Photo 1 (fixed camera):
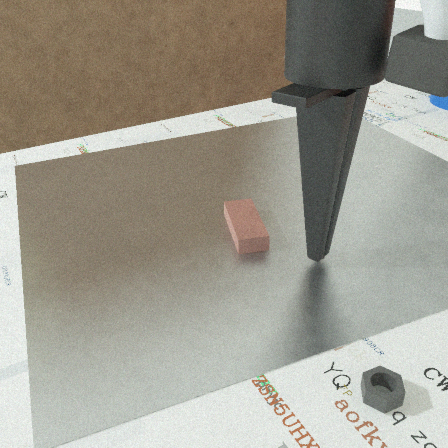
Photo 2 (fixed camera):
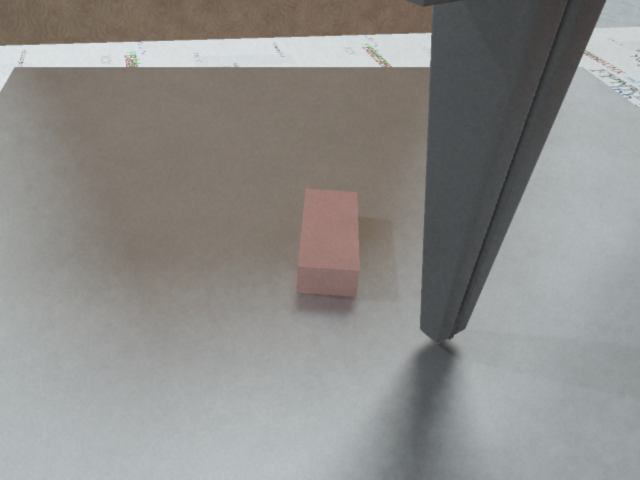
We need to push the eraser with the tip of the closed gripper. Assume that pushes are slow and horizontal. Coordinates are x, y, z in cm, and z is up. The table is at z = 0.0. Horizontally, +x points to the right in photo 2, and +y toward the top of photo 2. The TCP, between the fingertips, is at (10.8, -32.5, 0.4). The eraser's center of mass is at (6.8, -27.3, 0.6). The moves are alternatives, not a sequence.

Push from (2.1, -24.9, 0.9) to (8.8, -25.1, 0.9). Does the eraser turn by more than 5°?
Yes

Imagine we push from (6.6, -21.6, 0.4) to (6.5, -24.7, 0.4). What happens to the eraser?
It slides along with almost no turn.

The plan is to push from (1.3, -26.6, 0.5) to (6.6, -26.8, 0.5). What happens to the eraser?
It slides, and turns clockwise by about 30° (seen from above).

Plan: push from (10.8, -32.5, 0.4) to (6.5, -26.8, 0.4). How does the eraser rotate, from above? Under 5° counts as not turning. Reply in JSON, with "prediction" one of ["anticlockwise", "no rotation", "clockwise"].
{"prediction": "clockwise"}

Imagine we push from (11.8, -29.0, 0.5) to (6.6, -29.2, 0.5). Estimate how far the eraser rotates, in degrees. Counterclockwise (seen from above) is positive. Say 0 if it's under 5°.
-32

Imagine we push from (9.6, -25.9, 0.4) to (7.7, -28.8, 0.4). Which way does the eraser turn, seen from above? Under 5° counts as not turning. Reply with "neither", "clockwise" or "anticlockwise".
clockwise

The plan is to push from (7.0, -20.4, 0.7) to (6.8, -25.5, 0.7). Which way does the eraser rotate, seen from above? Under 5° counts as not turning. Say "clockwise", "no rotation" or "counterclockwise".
no rotation

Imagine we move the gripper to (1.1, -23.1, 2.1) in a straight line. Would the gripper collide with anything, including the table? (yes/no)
yes

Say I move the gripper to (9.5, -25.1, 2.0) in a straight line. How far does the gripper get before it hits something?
All the way

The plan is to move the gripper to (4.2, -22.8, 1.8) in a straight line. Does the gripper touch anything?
Yes.
